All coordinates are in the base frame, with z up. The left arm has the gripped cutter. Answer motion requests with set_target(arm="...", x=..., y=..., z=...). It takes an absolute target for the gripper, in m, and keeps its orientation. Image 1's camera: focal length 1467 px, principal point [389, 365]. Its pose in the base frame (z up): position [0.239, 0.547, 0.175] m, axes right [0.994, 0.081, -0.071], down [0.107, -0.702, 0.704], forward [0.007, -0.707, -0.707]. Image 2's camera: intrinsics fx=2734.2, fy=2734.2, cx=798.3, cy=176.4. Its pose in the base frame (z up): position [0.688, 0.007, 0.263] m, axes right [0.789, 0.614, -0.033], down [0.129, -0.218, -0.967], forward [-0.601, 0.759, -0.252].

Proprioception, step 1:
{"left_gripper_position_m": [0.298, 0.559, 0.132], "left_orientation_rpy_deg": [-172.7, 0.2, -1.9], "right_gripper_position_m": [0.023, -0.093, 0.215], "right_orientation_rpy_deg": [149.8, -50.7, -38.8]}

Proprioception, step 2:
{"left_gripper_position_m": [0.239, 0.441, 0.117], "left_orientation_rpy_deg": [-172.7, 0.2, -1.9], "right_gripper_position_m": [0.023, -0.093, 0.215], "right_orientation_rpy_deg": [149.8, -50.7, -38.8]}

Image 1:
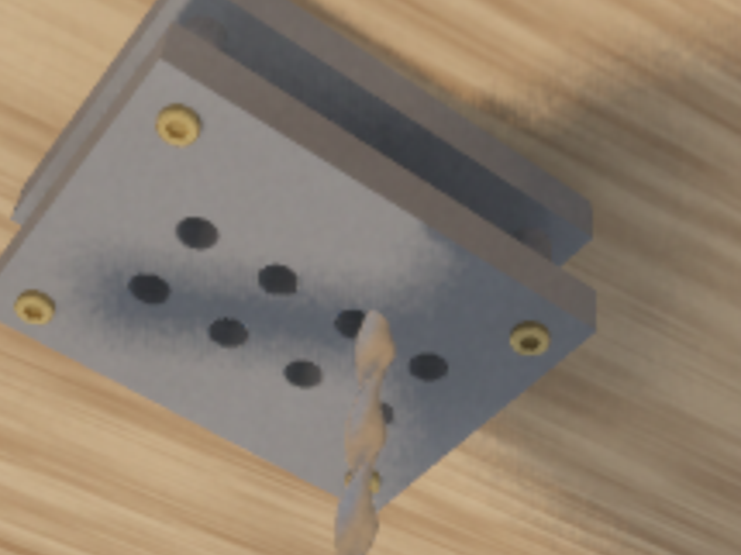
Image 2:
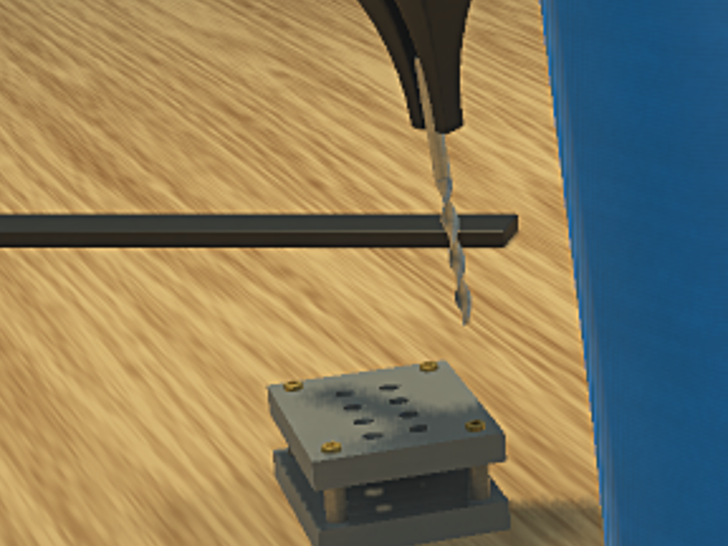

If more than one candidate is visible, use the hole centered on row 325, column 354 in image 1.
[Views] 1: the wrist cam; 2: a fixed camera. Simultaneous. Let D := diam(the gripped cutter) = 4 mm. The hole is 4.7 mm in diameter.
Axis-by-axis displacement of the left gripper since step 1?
[-0.059, -0.118, -0.015]
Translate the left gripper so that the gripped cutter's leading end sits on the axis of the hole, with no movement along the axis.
set_target(arm="left", x=0.236, y=0.423, z=0.117)
